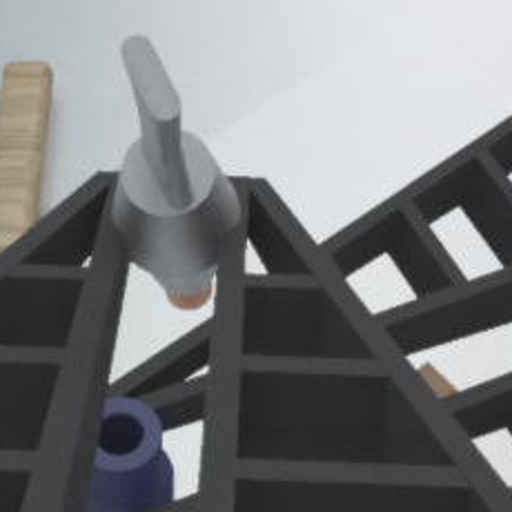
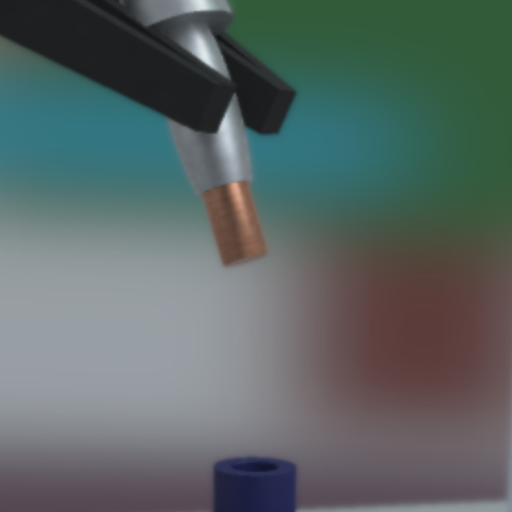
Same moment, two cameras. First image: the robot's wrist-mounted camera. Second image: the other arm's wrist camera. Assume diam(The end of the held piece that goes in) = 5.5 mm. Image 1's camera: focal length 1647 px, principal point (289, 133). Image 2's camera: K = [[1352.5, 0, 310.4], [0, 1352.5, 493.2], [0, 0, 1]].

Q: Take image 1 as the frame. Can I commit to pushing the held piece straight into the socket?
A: Not yet. Swing the held piece's rear end 3.5 degrees right and 20.7 degrees to the far side, pivoting on its tip. Move the held piece 8.8 mm left and 2.6 mm to the near side. Then slide it straight in.
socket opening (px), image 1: (119, 433)
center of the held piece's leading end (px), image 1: (188, 288)
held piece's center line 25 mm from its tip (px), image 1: (176, 221)
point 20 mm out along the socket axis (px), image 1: (113, 342)
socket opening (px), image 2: (255, 466)
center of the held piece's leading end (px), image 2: (245, 260)
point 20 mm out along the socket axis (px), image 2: (257, 306)
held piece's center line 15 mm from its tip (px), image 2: (208, 133)
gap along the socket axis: 26.3 mm
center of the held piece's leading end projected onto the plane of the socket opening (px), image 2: (243, 483)
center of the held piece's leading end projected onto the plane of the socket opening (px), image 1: (189, 412)
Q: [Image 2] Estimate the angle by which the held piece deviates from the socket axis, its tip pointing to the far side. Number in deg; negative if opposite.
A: -12.4
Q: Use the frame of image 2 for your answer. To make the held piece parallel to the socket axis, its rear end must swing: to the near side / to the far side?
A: near side
